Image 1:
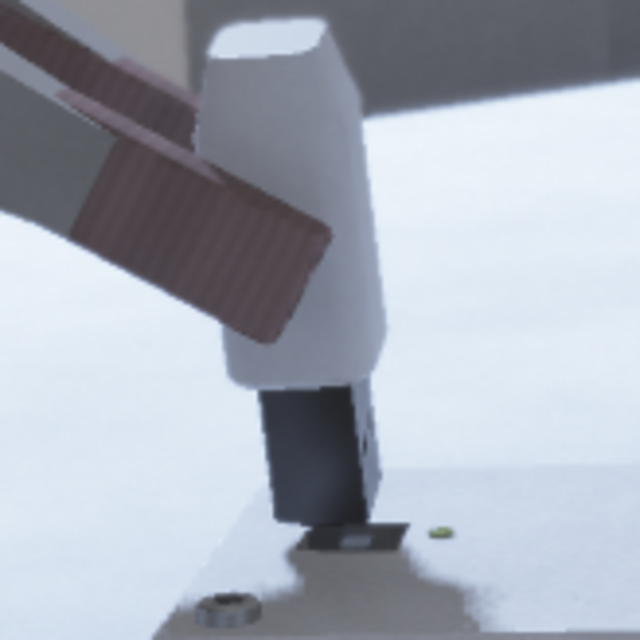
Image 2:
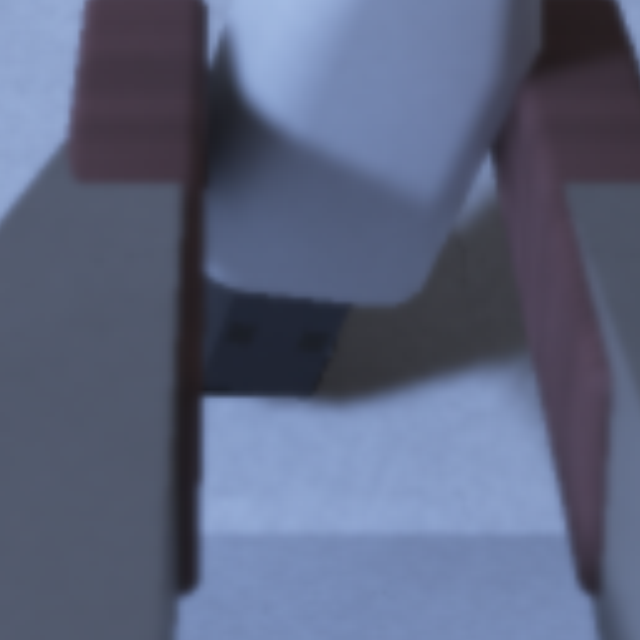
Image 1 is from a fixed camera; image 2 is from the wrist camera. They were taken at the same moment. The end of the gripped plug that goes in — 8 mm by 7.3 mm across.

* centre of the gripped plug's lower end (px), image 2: [252, 332]
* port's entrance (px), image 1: [352, 537]
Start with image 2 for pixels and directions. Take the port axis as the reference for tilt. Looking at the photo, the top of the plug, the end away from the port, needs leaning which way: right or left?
left
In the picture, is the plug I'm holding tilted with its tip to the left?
Yes
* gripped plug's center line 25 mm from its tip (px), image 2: [372, 43]
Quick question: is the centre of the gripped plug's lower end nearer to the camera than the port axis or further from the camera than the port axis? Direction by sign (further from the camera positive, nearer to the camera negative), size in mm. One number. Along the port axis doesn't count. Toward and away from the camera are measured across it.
-1.7
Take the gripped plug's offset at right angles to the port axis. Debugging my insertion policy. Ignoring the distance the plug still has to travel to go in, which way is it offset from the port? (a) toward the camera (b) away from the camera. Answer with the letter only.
a
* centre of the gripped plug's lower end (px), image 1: [328, 504]
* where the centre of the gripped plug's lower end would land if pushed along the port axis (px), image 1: [330, 537]
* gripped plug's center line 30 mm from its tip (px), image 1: [279, 130]
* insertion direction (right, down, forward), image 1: [0.04, 0.98, 0.17]
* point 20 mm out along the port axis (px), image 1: [338, 276]
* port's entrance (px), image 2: [252, 331]
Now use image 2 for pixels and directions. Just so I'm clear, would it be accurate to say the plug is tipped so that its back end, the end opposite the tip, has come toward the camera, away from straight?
Yes
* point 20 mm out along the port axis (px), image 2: [255, 94]
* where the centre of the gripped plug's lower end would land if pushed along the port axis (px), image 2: [251, 359]
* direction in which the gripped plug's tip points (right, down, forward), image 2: [-0.21, 0.60, 0.78]
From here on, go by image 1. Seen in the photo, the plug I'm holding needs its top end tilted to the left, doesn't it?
No
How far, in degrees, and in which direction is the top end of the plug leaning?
4° to the left
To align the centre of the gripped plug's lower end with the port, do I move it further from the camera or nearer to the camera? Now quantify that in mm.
nearer, 0.3 mm
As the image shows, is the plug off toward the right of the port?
No
